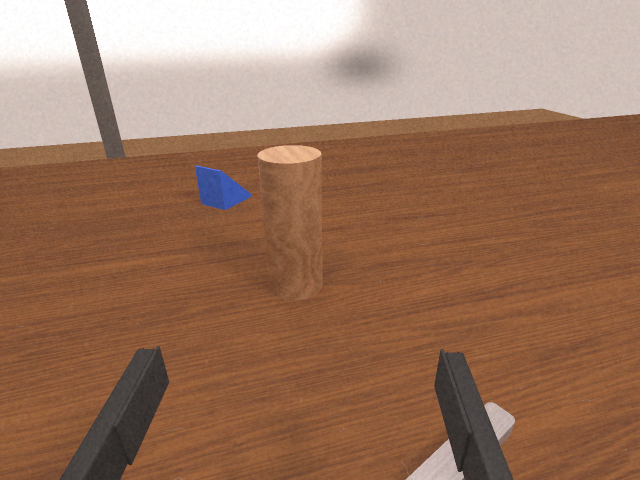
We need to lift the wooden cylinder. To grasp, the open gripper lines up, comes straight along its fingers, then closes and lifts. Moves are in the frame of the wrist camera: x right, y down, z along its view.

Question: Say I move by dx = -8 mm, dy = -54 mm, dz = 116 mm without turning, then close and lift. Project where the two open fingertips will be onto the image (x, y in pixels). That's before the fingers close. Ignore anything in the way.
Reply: [226, 214] and [367, 215]

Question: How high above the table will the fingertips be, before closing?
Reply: 64 mm

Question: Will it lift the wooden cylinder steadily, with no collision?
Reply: No.
